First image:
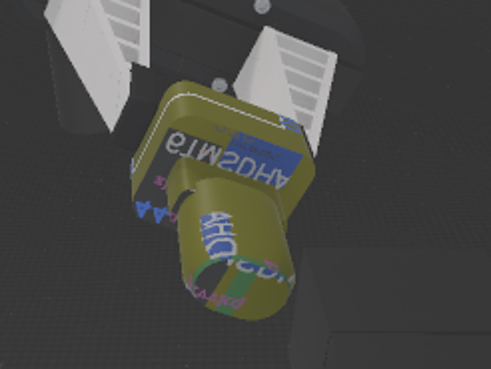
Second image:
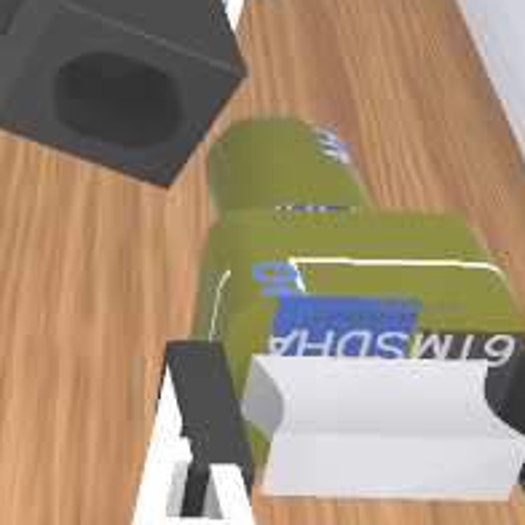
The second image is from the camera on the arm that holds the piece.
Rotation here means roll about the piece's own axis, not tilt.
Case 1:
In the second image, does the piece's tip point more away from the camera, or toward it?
away
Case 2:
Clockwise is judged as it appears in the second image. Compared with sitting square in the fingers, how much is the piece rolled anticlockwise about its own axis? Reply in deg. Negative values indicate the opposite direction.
0
